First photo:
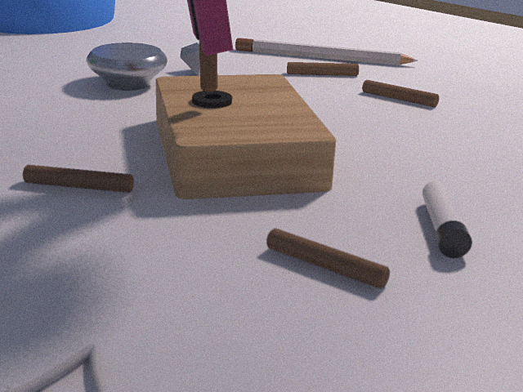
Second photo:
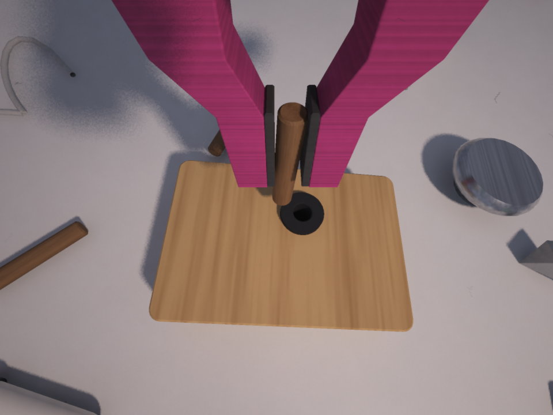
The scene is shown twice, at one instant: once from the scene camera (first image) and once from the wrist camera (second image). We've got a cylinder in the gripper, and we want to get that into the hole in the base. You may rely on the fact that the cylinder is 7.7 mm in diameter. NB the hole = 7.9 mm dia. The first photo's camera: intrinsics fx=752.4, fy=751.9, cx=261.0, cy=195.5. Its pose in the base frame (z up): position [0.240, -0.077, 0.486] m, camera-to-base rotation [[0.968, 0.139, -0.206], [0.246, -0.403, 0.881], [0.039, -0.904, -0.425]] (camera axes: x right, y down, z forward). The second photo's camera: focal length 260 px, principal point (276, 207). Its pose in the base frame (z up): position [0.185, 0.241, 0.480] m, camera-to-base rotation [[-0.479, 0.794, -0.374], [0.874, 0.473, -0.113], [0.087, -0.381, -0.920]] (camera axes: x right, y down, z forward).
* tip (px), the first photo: (209, 89)
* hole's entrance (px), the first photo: (212, 96)
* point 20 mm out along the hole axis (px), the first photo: (212, 53)
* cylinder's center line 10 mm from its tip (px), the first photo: (208, 67)
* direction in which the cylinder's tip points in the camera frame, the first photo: [-0.01, 0.88, 0.47]
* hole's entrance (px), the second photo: (302, 212)
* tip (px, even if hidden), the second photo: (281, 197)
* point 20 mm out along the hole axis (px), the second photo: (313, 190)
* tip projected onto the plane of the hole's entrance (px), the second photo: (280, 203)
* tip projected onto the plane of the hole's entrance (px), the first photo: (209, 102)

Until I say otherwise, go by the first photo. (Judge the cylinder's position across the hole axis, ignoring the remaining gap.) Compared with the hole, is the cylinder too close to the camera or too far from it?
Too close

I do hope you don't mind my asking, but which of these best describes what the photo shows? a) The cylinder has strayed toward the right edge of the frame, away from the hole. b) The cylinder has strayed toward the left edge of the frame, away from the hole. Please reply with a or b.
b

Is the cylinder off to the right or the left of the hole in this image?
The left

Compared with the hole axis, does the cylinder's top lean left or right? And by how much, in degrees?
left, 2°

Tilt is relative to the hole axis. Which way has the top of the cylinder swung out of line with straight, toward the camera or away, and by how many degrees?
Toward the camera, 3°

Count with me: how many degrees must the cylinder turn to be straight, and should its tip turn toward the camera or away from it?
3 degrees, toward the camera.

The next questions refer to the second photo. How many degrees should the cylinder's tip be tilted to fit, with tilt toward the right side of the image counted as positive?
-3°

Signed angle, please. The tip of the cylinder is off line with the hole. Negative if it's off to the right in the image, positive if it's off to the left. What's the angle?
-3°
